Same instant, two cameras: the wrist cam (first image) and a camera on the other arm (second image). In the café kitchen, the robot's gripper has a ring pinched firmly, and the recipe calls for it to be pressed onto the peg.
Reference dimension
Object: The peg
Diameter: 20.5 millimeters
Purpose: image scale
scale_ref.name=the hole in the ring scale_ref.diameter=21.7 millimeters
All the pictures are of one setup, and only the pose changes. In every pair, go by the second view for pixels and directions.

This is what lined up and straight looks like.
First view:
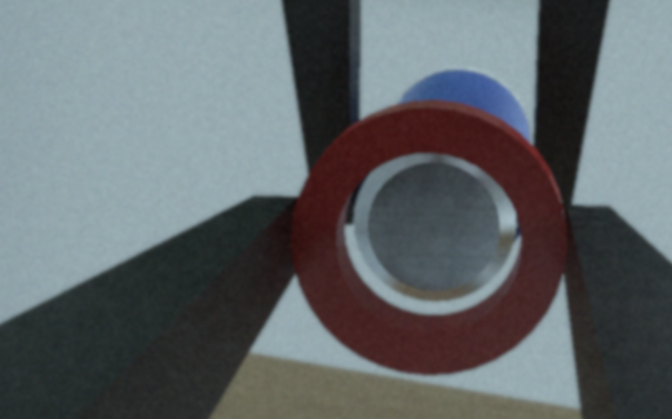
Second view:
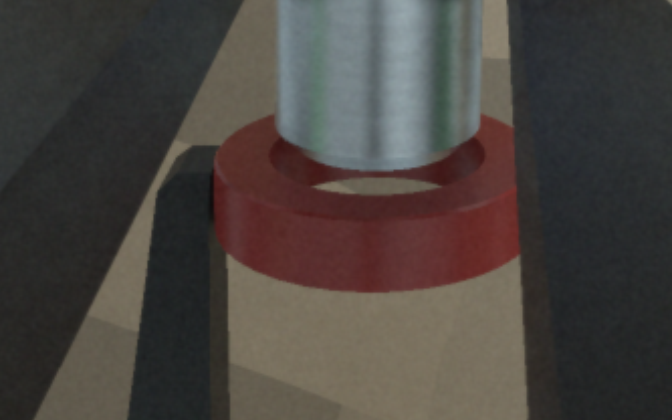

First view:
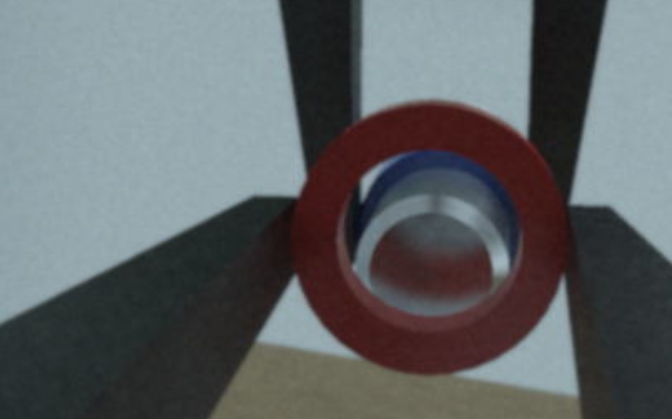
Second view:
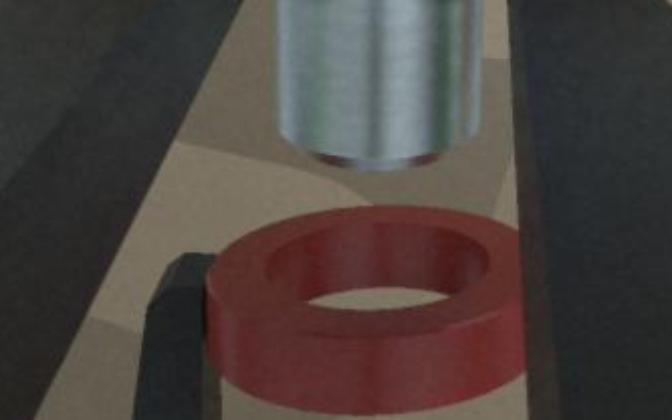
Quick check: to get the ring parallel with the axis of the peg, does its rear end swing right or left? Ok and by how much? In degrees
Left, 2°
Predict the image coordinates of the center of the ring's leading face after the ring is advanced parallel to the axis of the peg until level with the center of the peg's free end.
[378, 171]

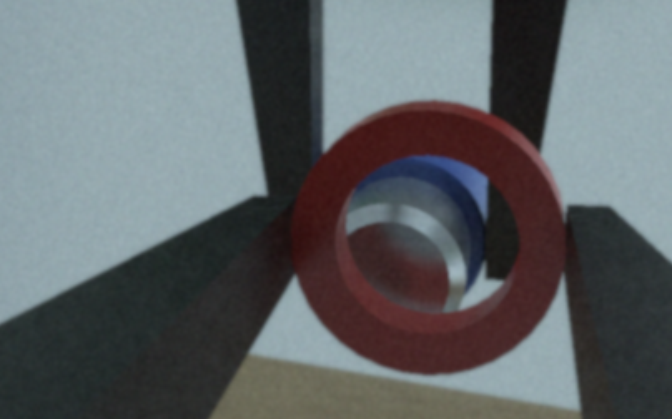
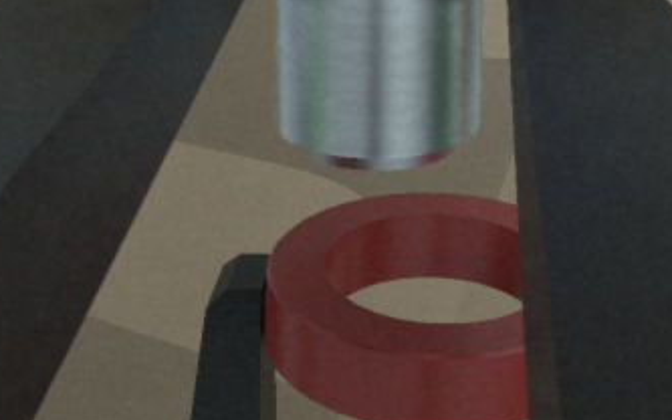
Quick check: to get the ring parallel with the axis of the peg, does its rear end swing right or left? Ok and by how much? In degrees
Right, 2°
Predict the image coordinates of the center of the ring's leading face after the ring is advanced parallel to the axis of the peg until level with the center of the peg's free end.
[440, 177]
